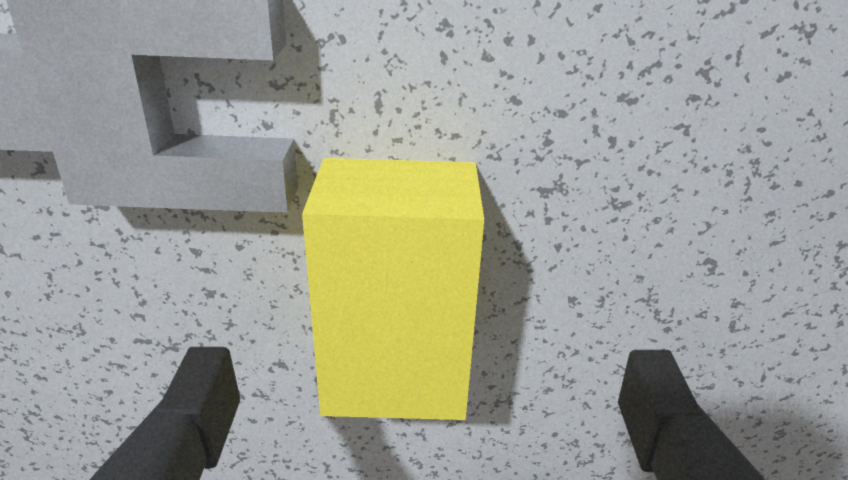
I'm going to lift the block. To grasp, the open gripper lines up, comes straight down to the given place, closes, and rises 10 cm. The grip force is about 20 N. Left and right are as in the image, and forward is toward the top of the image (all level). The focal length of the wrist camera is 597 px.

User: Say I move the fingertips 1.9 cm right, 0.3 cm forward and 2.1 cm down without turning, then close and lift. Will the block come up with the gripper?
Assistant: No

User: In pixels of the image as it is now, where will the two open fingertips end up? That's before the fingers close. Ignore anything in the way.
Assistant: [346, 296] and [683, 298]

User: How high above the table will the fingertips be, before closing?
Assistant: 0.8 cm
